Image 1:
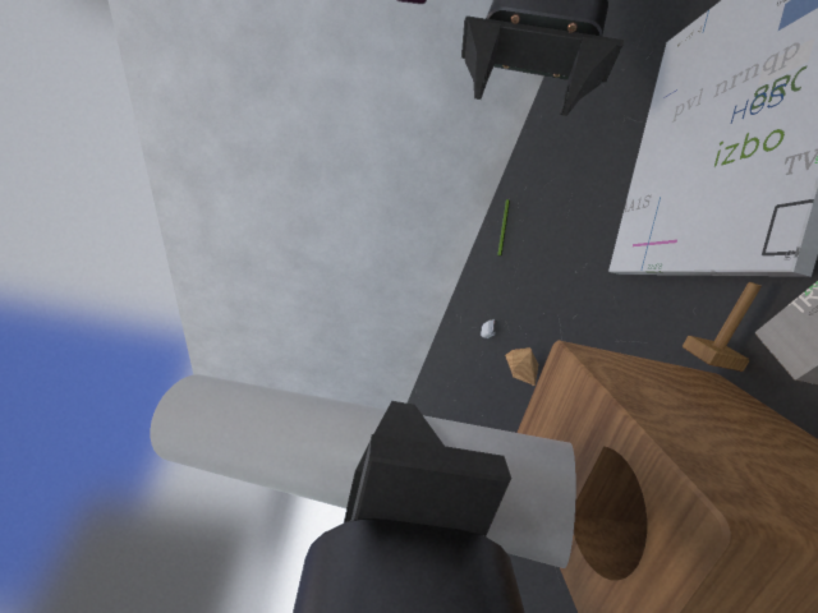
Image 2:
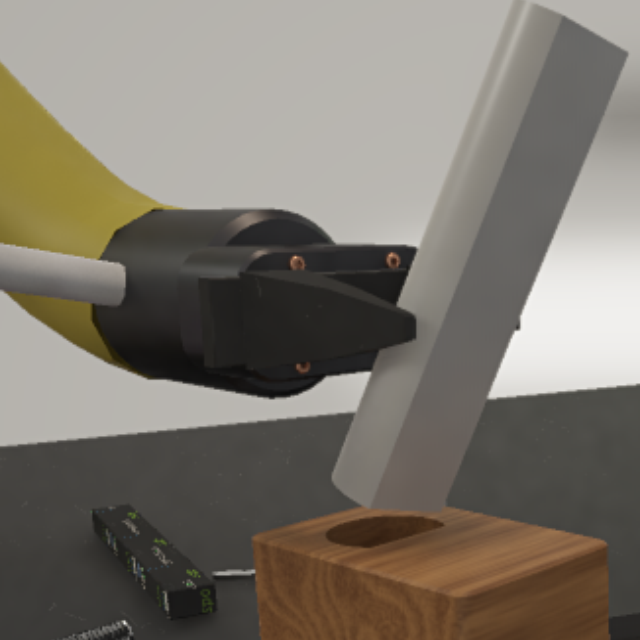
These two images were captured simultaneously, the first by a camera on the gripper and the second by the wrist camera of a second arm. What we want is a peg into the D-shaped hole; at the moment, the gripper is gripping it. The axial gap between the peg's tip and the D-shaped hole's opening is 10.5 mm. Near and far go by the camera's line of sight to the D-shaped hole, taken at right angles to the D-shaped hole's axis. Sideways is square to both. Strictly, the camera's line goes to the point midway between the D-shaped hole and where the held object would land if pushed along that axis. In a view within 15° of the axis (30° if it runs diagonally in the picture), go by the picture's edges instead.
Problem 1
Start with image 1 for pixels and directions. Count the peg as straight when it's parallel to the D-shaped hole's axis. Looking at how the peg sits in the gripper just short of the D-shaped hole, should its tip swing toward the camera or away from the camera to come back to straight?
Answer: Its tip should swing 23.9° away from the camera.

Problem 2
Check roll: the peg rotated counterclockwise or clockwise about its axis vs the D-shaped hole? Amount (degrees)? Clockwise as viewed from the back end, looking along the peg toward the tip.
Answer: 2.4° clockwise

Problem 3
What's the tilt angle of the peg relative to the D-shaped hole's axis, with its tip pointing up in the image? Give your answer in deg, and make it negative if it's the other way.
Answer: -3.9

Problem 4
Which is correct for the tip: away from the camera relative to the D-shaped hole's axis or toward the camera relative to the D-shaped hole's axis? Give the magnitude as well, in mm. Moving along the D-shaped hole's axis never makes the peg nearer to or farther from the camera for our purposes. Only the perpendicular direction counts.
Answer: 1.0 mm away
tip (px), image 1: [566, 501]
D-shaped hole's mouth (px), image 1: [602, 508]
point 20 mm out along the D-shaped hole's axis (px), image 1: [536, 497]
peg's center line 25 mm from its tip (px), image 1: [477, 481]
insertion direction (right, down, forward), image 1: [0.97, 0.21, 0.12]
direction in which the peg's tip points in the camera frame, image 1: [0.95, 0.10, -0.28]
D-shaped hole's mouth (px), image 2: [385, 530]
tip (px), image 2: [387, 495]
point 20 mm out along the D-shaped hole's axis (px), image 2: [381, 462]
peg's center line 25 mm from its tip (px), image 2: [418, 415]
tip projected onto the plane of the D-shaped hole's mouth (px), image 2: [389, 530]
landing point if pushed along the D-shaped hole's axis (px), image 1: [600, 507]
